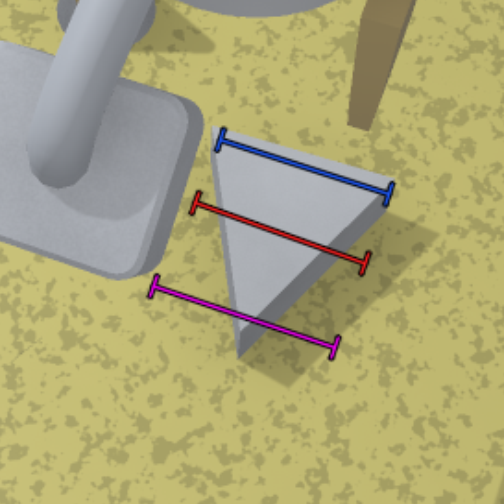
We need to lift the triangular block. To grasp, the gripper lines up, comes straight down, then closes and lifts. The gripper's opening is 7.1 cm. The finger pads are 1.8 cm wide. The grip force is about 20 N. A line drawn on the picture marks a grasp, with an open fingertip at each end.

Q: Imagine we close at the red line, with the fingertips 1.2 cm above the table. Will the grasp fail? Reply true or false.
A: false
